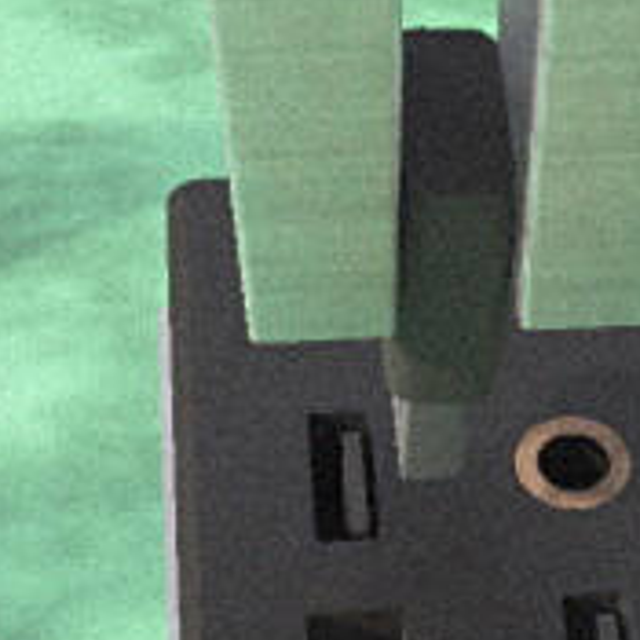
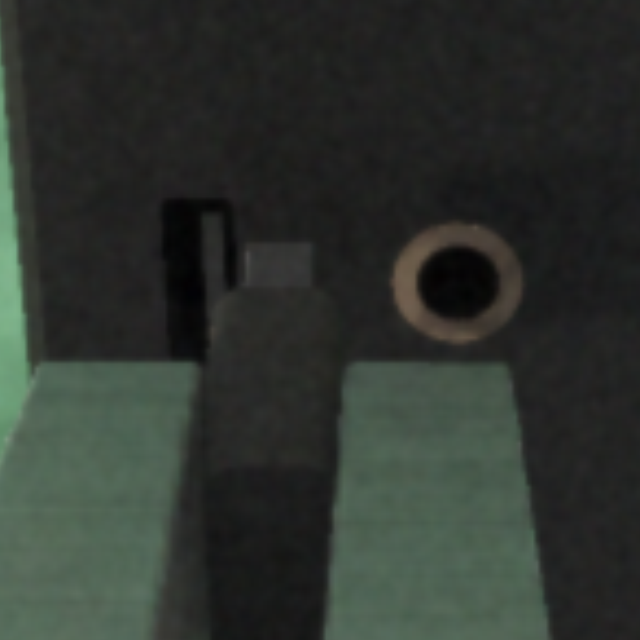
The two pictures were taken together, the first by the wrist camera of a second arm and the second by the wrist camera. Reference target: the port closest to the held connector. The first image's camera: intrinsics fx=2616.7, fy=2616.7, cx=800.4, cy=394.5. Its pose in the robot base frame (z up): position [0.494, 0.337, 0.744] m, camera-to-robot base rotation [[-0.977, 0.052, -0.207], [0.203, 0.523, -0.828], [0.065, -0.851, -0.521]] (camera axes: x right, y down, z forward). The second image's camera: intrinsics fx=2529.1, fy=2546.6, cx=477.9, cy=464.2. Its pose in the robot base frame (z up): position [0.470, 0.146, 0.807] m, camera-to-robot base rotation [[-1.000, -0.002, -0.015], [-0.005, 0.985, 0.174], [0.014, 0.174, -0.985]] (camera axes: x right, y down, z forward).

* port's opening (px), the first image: (343,475)
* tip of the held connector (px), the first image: (424,417)
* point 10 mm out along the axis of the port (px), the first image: (343,395)
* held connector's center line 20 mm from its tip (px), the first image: (440,241)
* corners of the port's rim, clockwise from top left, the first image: (306,414), (371,410), (382,539), (315,543)
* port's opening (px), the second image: (201,282)
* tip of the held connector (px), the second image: (283,322)
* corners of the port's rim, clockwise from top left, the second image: (159,198), (233,198), (240,362), (169,362)
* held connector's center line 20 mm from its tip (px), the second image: (277,471)
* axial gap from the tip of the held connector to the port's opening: 6.6 mm
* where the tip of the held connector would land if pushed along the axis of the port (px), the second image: (288,279)
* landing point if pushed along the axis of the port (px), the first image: (422,468)

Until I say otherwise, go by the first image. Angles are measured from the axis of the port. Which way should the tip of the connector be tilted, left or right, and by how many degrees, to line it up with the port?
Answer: Right, 2 degrees

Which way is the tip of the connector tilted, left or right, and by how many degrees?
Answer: Left, 2 degrees

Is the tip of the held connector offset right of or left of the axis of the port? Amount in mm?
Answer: 6.1 mm right

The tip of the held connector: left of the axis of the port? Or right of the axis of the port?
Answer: right
